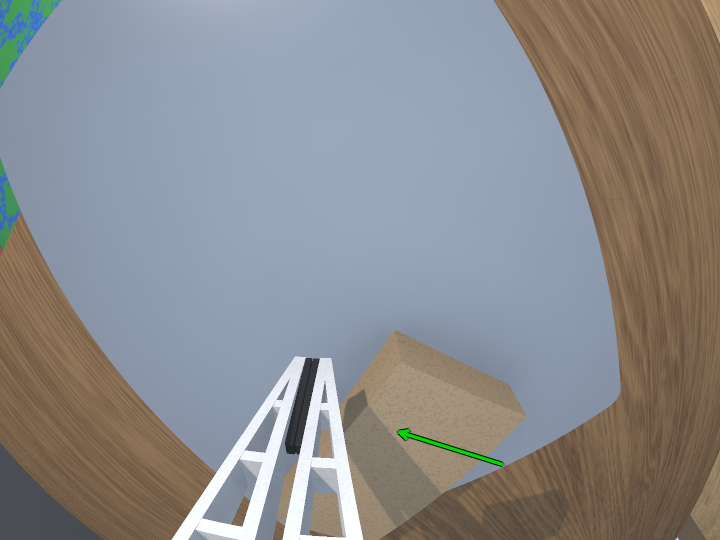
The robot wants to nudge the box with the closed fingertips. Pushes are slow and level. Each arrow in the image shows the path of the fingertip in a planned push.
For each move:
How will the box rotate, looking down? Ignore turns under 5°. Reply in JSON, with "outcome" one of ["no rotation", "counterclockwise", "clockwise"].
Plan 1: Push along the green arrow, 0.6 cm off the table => {"outcome": "counterclockwise"}
